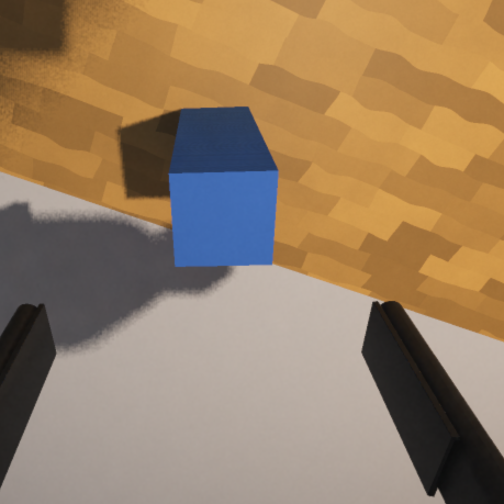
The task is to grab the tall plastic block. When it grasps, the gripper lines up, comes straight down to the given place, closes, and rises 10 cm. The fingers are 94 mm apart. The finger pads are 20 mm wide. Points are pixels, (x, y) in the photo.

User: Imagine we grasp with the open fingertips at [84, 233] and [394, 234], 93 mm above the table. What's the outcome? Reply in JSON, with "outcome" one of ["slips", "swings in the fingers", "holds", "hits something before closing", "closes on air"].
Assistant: {"outcome": "closes on air"}
